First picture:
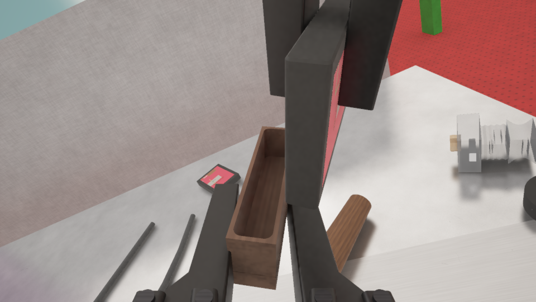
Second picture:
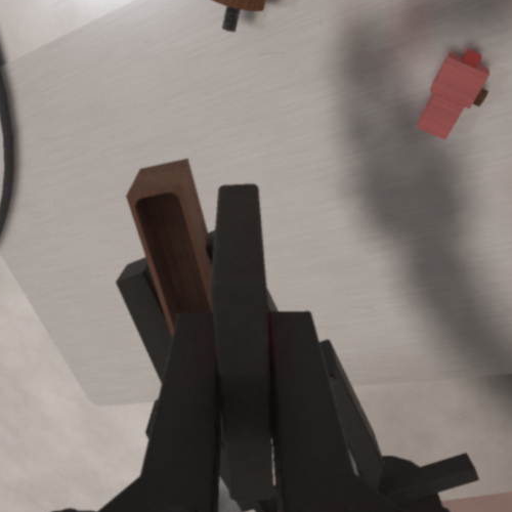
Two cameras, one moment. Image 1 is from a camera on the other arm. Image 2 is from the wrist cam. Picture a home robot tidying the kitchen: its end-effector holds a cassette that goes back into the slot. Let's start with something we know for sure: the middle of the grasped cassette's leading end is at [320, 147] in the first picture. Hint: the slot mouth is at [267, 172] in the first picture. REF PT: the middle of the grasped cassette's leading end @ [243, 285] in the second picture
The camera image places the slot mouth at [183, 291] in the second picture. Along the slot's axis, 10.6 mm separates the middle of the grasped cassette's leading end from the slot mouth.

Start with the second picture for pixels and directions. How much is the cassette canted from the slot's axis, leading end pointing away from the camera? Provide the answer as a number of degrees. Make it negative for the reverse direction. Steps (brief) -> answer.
If it were straight, the cassette would be seen about 29° from end-on
It's seen about 32° from end-on
Its back end leans 32 - 29 = 3° farther from the camera, so its leading end points closer to the camera
So: -3
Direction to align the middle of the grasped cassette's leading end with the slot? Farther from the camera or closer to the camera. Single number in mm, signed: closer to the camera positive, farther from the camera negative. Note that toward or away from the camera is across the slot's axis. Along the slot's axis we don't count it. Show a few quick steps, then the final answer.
The second picture: leading end at [243, 285], slot at [183, 291]
The first picture: leading end at [320, 147], slot at [267, 172]
Let g be the gap along the axis, d the offset away from the second picture's camera, and s the offset to the right in the second picture
s ≈ 16.6 mm
In the second picture it looks -4.4 mm out along the axis: 0.5 g + 0.86 d - 0.09 s = -4.4
In the first picture it looks 8.6 mm out along the axis: 0.76 g - 0.57 d - 0.3 s = 8.6
Solving: g = 10.7 mm, d = -9.6 mm
So: -9.6
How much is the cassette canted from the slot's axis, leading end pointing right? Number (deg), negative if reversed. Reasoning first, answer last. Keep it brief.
Leading end at [243, 285]
30 mm back along its center line: [245, 356]
If it were straight, that would be at [245, 350]
The difference has a component of 0.6 px right
At about 4.49 px/mm, that's 0.6 / 4.49 = 0.1 mm
Its back end leans asin(0.1 / 30) = 0° that way
So: 0
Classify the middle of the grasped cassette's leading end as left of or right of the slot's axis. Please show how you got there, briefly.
Leading end at [243, 285], slot at [183, 291]
Gap along the axis ≈ 10.6 mm
Pushed straight in, it lands at [243, 267]
Its miss has a component of 57.4 px right
Scale that way ≈ 3.47 px/mm
Offset = 57.4 / 3.47 = 16.5 mm
So: Right
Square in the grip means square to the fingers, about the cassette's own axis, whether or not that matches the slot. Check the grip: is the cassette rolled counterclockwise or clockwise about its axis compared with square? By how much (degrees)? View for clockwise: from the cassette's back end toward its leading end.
Counterclockwise, 2°
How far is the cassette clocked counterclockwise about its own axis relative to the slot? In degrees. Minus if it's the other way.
-10
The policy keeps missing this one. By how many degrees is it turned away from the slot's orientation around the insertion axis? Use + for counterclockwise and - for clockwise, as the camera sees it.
-10°
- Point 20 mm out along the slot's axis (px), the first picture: [266, 127]
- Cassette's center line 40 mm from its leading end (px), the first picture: [330, 34]
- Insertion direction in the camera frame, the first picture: [0.02, 0.80, 0.60]
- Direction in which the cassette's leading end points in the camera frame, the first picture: [0.05, 0.76, 0.64]
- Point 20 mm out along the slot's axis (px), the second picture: [177, 329]
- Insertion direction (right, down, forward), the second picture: [0.00, -0.43, 0.90]
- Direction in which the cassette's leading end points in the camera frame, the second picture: [0.00, -0.48, 0.88]
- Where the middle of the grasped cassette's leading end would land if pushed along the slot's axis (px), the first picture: [317, 169]
